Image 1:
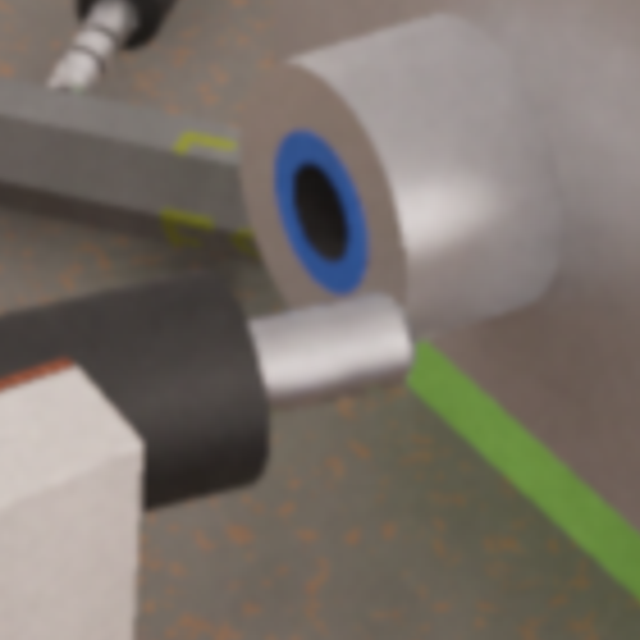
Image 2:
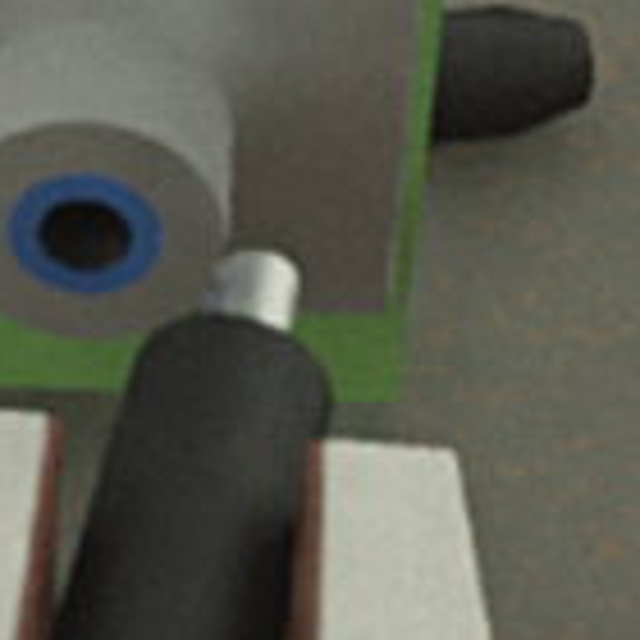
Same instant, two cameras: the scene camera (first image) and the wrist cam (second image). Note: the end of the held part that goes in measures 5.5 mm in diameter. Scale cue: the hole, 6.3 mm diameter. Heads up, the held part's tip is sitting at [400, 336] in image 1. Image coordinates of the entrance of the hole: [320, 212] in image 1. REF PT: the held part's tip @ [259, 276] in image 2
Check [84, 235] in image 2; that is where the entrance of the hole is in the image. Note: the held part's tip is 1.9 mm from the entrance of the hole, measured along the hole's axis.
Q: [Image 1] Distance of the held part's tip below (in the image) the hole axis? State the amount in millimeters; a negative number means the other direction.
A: 8.3
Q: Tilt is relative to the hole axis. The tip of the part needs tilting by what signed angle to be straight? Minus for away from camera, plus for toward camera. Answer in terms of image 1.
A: -6°
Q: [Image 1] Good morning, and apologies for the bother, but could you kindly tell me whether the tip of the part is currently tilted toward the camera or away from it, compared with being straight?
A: Toward
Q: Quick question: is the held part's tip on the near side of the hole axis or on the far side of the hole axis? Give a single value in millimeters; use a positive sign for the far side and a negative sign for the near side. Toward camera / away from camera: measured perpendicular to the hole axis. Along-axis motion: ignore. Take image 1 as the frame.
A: -7.9
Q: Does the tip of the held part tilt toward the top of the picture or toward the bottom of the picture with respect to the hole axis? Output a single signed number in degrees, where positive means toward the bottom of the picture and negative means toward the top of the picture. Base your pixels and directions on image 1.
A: 6
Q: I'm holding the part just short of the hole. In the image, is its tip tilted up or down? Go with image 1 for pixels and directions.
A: Down
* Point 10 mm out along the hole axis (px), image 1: [176, 260]
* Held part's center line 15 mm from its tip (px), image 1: [158, 393]
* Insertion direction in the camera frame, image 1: [0.85, -0.26, 0.46]
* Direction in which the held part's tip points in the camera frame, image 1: [0.91, -0.18, 0.37]
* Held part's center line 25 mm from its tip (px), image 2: [189, 556]
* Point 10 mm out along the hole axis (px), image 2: [72, 339]
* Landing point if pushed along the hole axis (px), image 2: [260, 257]
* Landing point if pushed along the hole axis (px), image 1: [428, 326]
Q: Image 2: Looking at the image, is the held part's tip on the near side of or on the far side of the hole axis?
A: Far side
